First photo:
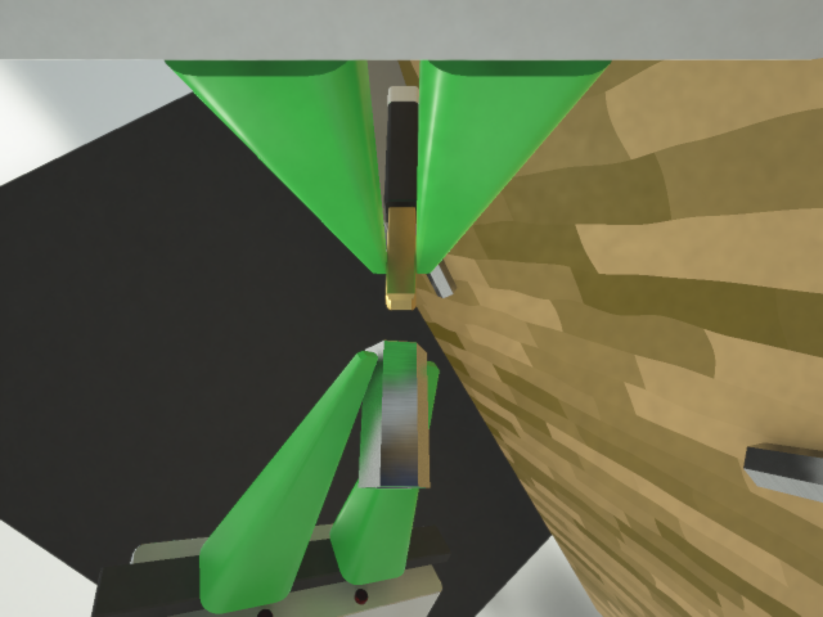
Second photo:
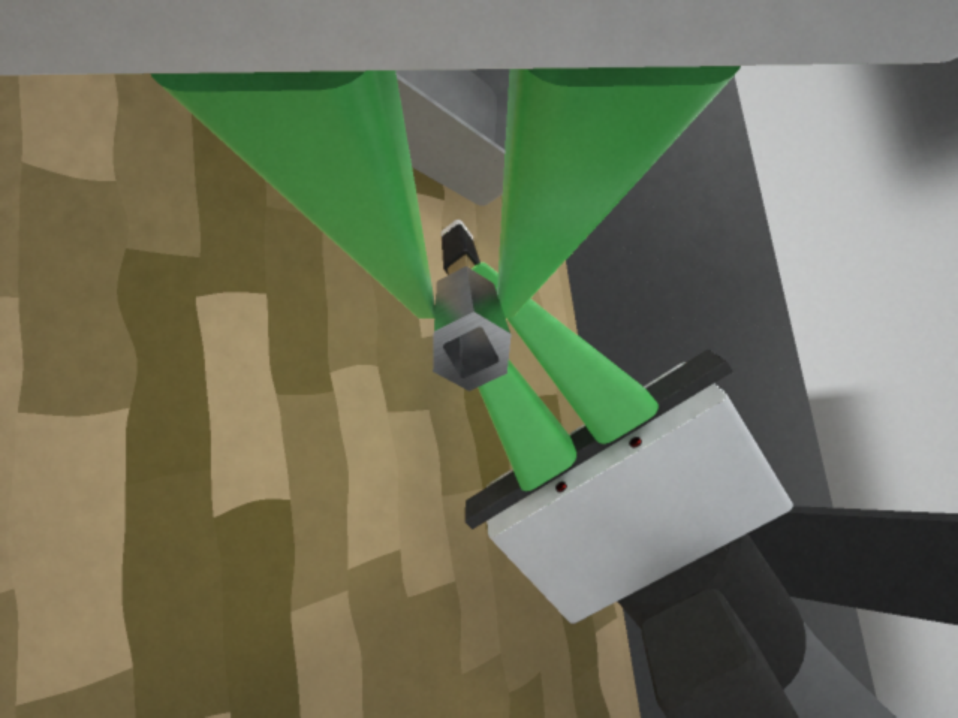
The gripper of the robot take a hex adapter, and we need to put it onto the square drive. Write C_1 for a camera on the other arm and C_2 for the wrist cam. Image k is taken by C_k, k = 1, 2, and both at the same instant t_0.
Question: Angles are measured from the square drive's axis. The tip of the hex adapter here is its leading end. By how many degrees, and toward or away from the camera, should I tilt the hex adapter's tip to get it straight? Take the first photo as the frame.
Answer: 2 degrees, away from the camera.

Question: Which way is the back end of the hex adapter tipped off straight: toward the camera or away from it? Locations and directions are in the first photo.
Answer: The back end is tipped away from the camera.

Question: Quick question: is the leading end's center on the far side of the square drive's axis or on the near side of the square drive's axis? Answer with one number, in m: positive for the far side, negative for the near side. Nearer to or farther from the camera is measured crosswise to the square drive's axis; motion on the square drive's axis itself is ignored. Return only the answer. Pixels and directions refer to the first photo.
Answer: 0.006

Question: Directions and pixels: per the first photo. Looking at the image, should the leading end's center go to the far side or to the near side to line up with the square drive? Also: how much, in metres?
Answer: near side, 0.006 m

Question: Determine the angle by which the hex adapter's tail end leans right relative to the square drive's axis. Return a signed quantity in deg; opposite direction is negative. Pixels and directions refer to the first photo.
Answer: 0

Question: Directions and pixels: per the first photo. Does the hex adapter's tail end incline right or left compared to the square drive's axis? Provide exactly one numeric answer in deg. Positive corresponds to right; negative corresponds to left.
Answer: 0

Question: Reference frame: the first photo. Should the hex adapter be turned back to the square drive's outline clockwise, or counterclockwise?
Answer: counterclockwise

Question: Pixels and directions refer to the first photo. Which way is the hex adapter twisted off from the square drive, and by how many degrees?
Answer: Clockwise, 10°
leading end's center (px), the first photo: [396, 350]
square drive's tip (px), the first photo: [401, 305]
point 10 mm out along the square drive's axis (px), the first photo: [400, 334]
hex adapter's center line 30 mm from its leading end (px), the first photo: [395, 450]
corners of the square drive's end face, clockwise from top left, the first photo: [388, 299], [413, 299], [413, 310], [389, 310]
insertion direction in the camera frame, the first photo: [0.00, -0.88, 0.47]
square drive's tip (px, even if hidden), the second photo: [469, 301]
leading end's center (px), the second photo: [464, 297]
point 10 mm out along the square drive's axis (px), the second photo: [472, 312]
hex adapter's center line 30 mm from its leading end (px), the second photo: [469, 336]
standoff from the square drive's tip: 0.013 m
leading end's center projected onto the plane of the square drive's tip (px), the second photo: [462, 284]
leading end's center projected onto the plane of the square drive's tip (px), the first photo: [396, 314]
